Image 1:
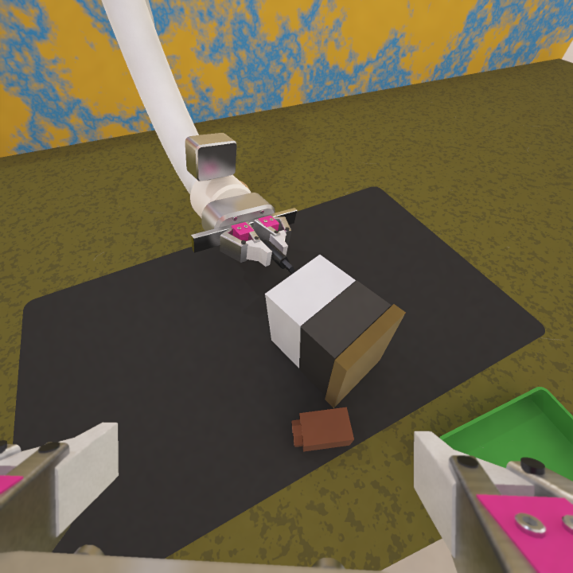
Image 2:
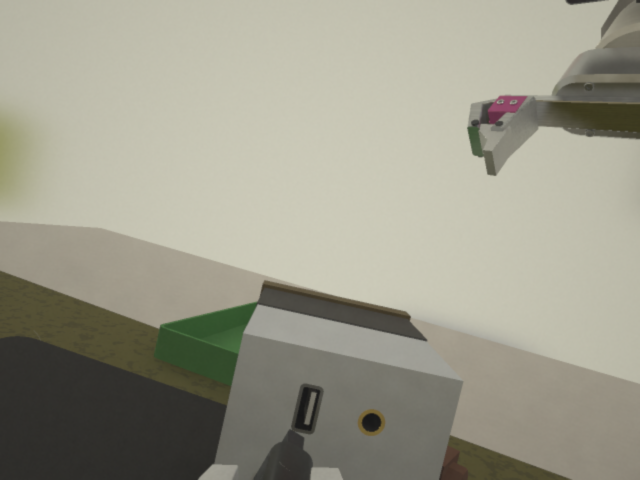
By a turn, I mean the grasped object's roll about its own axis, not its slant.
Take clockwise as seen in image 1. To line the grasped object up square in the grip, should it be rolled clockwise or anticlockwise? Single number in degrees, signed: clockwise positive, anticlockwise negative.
31
